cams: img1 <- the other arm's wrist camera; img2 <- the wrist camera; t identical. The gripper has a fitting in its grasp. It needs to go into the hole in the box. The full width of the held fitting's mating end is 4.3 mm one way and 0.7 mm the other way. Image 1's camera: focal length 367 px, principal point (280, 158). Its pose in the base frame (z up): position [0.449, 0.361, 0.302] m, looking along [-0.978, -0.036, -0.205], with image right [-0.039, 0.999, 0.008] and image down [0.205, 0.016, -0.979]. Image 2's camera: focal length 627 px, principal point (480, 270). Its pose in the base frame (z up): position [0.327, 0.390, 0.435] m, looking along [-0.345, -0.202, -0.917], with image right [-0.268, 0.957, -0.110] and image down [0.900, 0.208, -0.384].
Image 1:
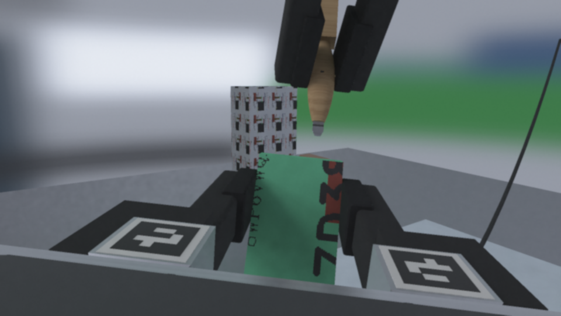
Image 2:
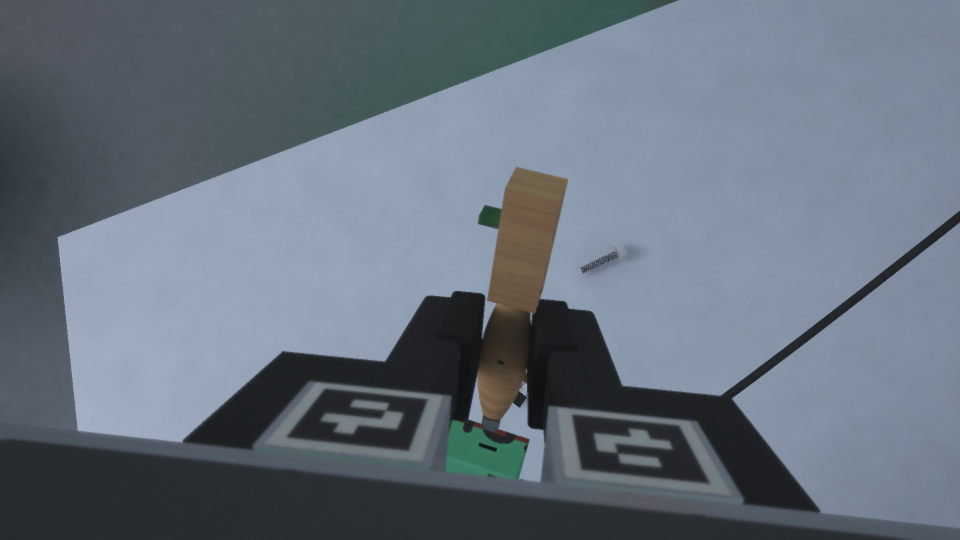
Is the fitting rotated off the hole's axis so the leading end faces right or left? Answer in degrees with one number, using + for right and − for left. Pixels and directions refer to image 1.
+1

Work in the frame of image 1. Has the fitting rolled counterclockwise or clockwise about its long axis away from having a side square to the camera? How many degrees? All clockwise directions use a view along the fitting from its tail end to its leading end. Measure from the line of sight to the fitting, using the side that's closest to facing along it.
Unclear from this view: somewhere between 25° clockwise and 17° counterclockwise. I'd look again from closer, or from another side.

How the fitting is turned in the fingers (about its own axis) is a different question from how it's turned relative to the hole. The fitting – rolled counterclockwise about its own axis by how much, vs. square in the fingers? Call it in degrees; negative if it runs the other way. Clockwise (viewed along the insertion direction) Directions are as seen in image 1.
-10

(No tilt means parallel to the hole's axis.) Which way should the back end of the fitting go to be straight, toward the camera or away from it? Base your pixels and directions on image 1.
Toward the camera, by 5°.

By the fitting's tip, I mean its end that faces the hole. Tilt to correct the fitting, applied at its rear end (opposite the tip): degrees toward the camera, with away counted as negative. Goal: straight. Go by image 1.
5°

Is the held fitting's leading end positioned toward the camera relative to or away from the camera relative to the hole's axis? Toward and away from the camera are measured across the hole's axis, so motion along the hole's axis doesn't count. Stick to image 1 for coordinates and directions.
Toward

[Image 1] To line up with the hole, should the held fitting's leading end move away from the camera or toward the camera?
Away

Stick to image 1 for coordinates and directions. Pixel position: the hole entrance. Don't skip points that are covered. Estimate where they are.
(315, 161)

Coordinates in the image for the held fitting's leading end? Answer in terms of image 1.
(317, 136)

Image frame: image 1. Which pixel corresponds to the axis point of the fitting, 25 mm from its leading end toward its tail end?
(321, 79)

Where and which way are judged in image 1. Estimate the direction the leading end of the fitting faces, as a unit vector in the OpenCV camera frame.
[-0.10, 0.94, -0.34]

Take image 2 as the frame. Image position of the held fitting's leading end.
(489, 430)

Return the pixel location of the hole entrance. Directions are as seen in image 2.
(487, 447)

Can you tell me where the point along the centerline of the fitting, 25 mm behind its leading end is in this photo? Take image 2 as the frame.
(503, 357)

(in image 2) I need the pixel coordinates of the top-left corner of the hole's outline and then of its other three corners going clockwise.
(479, 442), (497, 448), (496, 452), (478, 446)

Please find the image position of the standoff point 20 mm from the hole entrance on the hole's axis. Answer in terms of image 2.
(497, 401)

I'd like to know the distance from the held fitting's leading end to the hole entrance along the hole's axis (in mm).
9.8 mm

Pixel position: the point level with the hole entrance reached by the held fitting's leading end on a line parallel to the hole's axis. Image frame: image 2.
(484, 451)

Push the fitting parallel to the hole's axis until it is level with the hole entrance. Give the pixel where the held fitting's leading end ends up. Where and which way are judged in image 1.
(315, 160)

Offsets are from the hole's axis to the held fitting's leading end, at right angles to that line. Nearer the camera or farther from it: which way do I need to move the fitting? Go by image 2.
Farther from it.

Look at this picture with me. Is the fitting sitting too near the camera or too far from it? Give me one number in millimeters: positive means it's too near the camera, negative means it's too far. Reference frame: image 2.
+1.3 mm
